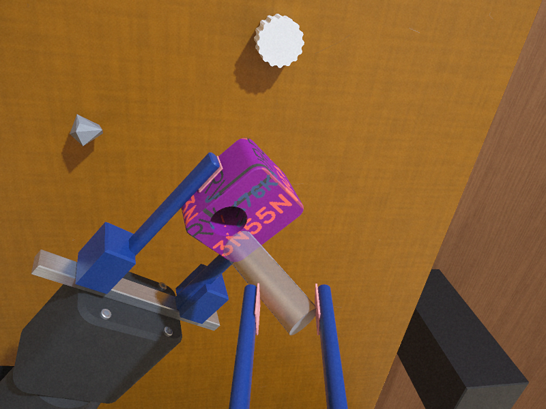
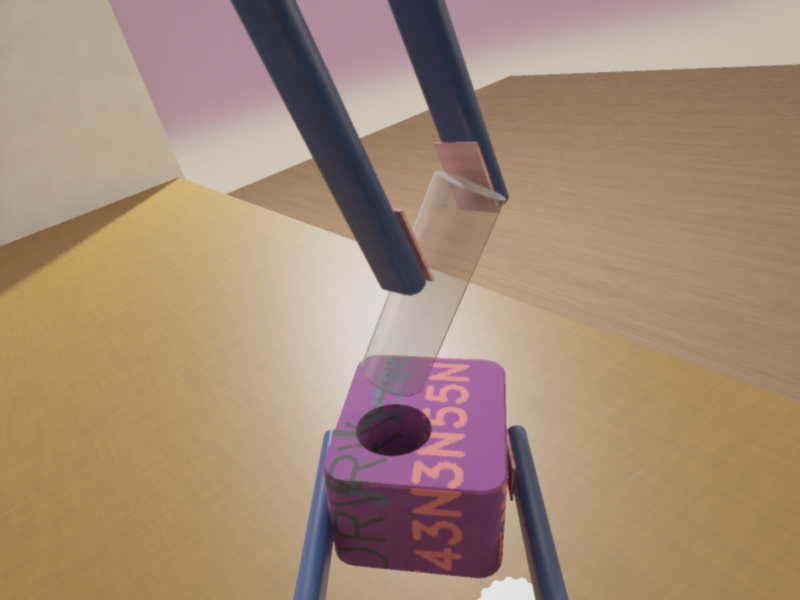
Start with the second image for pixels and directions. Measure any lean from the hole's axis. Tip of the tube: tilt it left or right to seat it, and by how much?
Right by 23°

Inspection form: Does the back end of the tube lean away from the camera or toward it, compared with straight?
The back end leans 7° away from the camera.

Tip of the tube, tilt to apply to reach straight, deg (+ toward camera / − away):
-7°
